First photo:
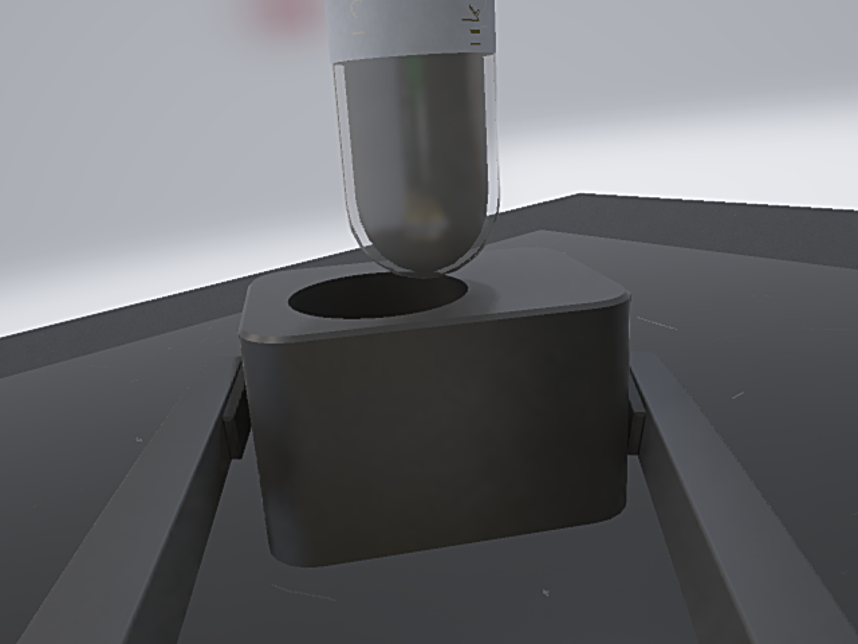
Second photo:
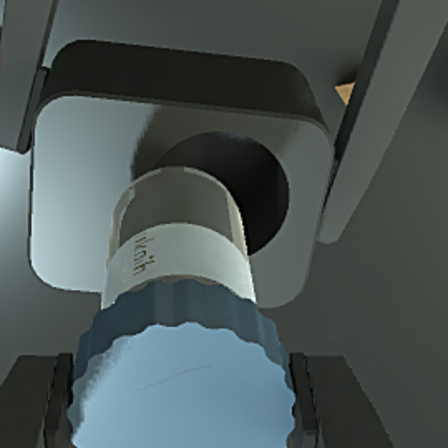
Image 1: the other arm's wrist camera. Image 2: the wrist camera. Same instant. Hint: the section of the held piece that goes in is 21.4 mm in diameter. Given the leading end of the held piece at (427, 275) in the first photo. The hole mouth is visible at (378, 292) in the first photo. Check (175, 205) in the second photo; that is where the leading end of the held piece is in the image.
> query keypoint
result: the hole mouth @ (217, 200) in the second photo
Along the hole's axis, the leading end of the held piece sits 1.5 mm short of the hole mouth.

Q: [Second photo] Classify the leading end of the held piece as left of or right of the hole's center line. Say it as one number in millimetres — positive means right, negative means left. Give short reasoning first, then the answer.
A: Leading end at (175, 205), hole at (217, 200)
Gap along the axis ≈ 1.5 mm
Pushed straight in, it lands at (175, 201)
Its miss has a component of 41.9 px left
Scale that way ≈ 5.81 px/mm
Offset = 41.9 / 5.81 = 7.2 mm
So: -7.2
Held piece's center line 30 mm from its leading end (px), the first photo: (412, 48)
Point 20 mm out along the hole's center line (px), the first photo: (366, 144)
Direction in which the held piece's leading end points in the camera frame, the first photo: [0.06, 0.95, 0.29]
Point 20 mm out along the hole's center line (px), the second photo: (224, 255)
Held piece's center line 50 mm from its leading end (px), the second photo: (180, 376)
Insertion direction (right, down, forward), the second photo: [-0.02, -0.53, 0.85]
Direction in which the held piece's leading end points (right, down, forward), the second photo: [-0.02, -0.53, 0.85]
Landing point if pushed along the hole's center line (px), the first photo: (427, 285)
